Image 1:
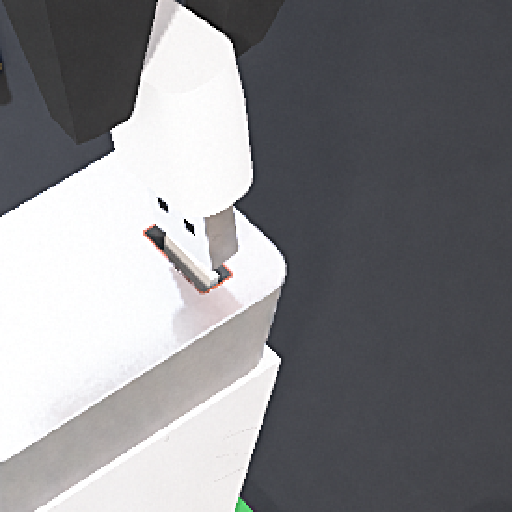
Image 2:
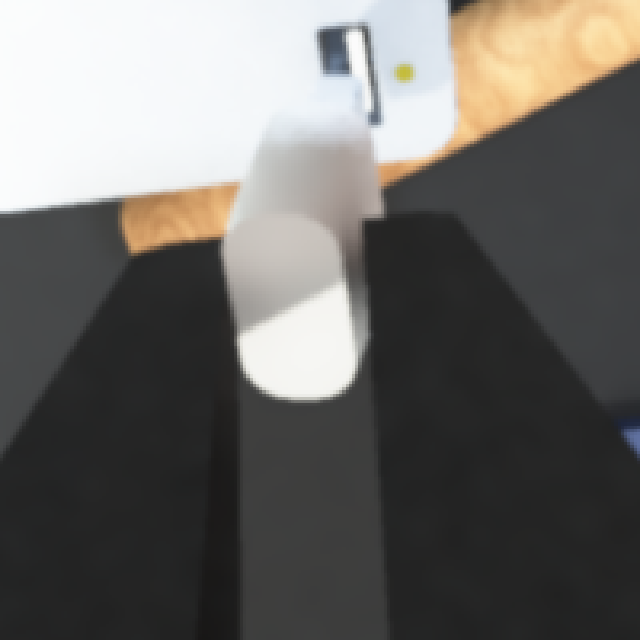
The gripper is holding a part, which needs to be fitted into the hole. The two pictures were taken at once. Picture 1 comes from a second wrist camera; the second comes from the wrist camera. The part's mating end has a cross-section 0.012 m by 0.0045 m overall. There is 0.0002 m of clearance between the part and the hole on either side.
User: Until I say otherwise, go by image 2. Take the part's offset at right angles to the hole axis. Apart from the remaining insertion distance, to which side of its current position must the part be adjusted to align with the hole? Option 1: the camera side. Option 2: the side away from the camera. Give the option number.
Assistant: 1
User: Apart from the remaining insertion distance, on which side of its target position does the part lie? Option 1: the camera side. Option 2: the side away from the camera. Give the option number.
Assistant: 2
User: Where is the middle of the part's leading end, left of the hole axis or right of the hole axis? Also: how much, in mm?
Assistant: 1 mm left
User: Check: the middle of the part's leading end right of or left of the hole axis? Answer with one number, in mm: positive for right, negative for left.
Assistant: -1
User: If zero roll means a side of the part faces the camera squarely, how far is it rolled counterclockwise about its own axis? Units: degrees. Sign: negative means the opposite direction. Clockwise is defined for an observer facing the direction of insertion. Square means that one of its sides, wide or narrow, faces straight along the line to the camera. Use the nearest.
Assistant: 21.8
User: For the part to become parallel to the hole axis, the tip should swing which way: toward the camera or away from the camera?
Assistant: toward
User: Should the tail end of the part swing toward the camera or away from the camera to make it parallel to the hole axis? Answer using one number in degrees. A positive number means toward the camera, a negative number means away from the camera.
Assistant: -9.7
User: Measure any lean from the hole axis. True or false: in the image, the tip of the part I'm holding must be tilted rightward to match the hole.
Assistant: False
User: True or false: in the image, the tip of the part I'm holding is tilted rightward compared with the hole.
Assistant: True
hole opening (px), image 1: [187, 253]
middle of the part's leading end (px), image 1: [196, 237]
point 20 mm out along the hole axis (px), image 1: [207, 137]
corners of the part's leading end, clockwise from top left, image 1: [154, 224], [181, 203], [240, 251], [212, 273]
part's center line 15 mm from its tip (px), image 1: [180, 147]
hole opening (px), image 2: [351, 78]
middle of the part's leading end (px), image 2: [346, 130]
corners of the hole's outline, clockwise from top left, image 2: [317, 29], [368, 23], [383, 125], [334, 131]
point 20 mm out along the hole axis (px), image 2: [362, 211]
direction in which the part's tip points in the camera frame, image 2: [0.11, -0.48, 0.87]
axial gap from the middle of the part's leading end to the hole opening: 6 mm
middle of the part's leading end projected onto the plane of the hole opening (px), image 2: [344, 96]
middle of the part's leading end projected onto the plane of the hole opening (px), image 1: [191, 266]
